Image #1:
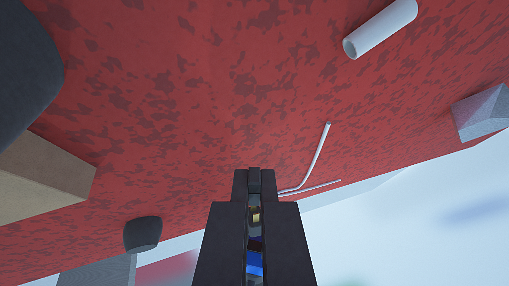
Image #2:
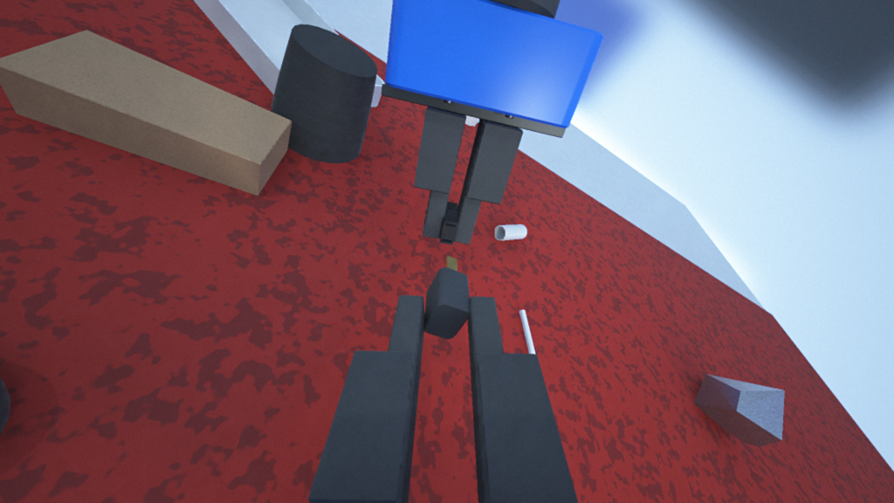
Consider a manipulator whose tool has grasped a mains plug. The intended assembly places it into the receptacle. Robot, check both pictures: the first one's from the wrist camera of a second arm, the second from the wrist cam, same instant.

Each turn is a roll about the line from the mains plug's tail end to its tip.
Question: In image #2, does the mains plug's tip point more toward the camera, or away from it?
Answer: away
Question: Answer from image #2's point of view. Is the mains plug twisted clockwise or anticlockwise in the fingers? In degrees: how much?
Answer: 24 degrees clockwise
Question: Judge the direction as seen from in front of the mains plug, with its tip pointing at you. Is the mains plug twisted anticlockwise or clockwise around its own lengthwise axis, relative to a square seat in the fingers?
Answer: anticlockwise
